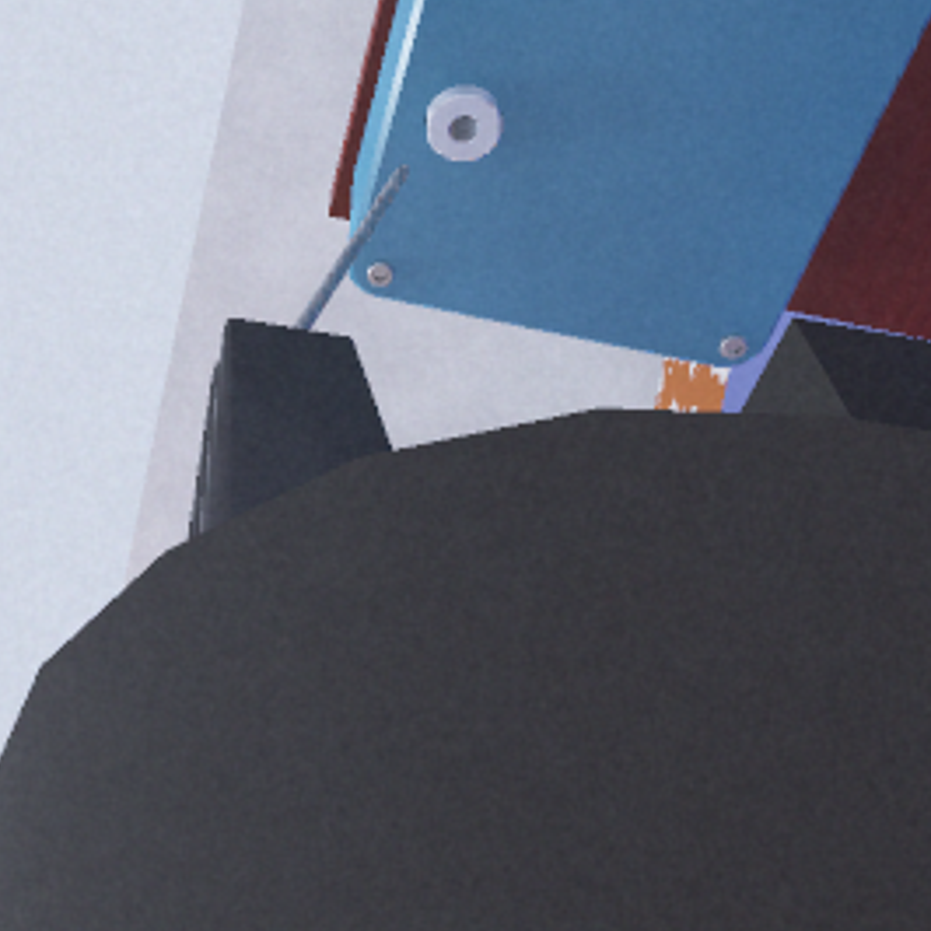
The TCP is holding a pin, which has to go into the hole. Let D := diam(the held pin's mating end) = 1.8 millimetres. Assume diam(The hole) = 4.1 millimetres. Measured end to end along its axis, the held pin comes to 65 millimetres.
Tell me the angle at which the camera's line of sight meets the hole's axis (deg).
26

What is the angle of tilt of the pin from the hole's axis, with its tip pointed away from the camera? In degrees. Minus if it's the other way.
5

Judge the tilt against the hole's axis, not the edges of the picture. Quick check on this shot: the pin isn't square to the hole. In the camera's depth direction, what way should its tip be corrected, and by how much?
Toward the camera, 5°

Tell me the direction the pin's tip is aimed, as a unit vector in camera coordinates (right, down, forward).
[0.37, -0.49, 0.79]

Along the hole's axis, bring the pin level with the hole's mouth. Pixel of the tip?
(408, 110)

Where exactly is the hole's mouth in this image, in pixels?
(464, 129)

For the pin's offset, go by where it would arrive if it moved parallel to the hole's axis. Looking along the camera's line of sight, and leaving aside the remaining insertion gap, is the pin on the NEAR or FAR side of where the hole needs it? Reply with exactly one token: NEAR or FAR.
NEAR

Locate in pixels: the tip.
(407, 164)

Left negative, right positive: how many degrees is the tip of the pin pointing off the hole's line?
14°

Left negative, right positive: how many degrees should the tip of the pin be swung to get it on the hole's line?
-14°

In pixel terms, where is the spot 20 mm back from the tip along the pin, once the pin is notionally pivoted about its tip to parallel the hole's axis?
(407, 242)
